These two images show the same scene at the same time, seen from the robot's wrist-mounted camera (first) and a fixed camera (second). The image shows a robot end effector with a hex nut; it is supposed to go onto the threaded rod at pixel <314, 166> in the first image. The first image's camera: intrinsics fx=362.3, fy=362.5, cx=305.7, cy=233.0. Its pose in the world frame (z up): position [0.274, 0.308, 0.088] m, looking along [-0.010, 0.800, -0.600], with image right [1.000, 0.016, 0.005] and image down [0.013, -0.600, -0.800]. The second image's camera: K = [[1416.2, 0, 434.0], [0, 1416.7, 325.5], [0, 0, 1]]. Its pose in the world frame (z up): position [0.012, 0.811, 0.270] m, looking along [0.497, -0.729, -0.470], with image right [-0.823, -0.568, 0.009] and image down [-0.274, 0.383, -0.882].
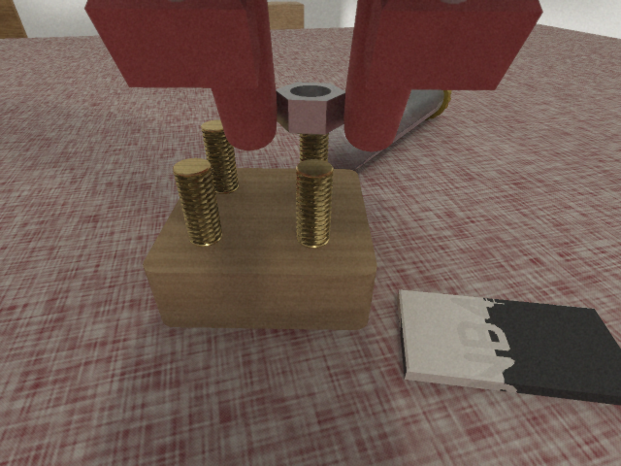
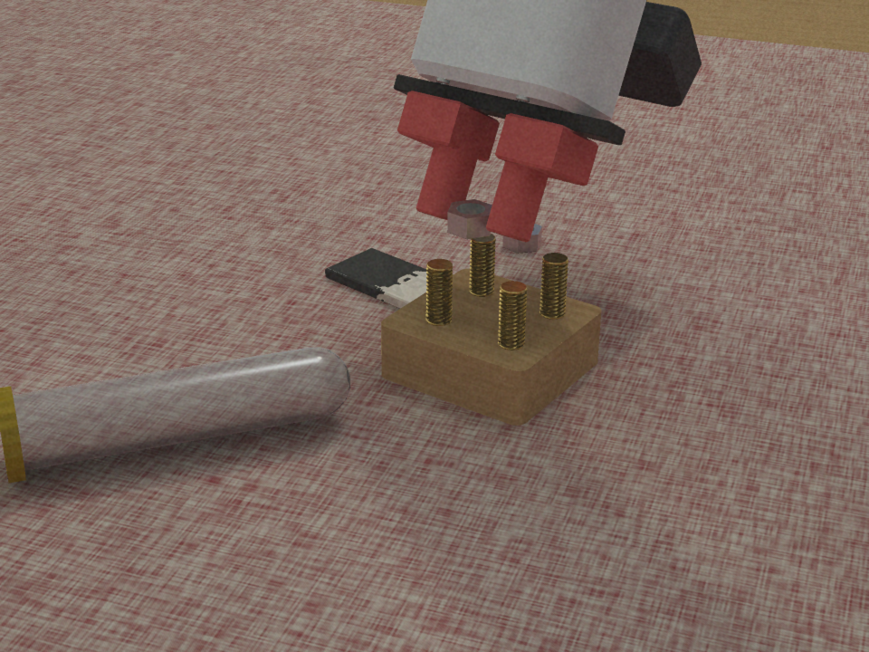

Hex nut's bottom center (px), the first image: (310, 123)
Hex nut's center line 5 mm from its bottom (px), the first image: (310, 104)
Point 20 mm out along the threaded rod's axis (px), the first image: (316, 86)
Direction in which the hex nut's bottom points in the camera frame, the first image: [0.00, 0.80, 0.60]
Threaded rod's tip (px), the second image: (483, 236)
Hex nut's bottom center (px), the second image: (470, 229)
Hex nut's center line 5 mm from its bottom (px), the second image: (470, 217)
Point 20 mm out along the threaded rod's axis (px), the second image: (484, 188)
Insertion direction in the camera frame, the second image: [-0.01, 0.88, 0.47]
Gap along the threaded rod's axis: 7.4 mm
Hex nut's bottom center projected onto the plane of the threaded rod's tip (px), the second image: (470, 247)
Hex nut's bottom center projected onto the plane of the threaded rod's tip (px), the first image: (309, 149)

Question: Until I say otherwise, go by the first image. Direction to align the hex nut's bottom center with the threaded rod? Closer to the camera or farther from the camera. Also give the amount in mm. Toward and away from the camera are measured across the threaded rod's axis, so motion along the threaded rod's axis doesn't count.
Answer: Closer, 11.0 mm

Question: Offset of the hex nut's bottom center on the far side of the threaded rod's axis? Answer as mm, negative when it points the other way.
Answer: 11.0

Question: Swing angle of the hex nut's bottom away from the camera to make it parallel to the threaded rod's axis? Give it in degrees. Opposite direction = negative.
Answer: 0

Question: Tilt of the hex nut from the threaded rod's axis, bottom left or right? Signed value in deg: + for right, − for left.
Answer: 0

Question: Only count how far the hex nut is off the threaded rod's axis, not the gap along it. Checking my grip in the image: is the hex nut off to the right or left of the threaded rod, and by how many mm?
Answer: Left, 1.3 mm

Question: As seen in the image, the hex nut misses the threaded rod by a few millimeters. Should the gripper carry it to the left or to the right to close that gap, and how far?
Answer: To the right, 1.3 mm

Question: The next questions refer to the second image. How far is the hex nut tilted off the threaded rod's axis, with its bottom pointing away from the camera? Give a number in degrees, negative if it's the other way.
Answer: 0
